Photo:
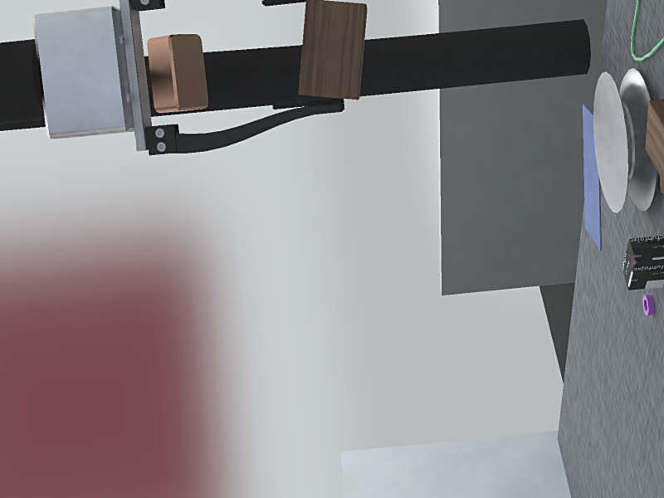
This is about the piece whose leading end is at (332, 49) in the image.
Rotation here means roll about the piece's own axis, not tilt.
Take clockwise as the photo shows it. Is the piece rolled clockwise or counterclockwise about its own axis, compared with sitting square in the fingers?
clockwise
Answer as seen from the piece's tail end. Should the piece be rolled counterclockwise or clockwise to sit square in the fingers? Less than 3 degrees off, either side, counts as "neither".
clockwise
